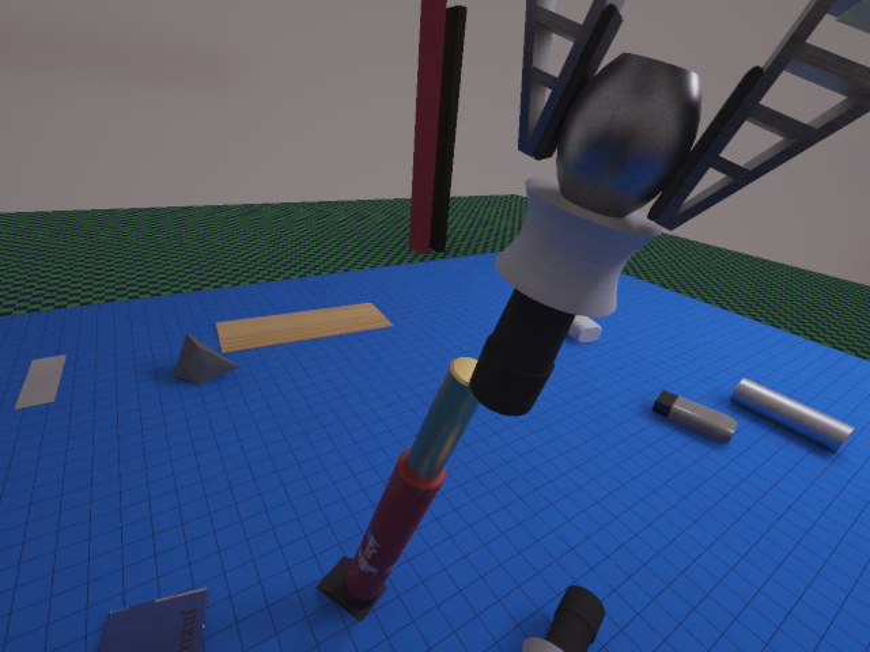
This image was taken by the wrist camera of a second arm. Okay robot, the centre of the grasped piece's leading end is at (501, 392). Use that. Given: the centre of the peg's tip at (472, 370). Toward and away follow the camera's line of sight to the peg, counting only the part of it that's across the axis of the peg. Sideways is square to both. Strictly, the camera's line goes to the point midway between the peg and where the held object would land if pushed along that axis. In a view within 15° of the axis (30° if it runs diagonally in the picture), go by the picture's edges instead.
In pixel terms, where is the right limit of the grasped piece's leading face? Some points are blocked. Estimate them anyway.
(532, 407)

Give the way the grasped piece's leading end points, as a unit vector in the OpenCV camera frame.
[-0.26, 0.79, 0.56]

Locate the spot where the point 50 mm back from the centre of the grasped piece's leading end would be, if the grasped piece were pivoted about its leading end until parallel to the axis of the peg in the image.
(608, 210)

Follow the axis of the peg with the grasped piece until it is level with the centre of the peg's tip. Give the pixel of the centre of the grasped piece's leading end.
(498, 396)

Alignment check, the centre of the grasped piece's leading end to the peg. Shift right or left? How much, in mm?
Left, 9.2 mm

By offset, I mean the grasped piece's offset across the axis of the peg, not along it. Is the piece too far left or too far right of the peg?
right

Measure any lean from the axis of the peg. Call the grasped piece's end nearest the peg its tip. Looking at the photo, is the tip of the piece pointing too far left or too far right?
It's pointing too far right.

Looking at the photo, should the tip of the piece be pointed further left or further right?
It should be pointed further left.

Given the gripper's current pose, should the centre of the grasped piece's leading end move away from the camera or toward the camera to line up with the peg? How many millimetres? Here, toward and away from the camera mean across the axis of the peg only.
Away, 4.4 mm

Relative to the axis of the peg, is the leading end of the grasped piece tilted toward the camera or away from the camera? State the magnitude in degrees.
0 degrees
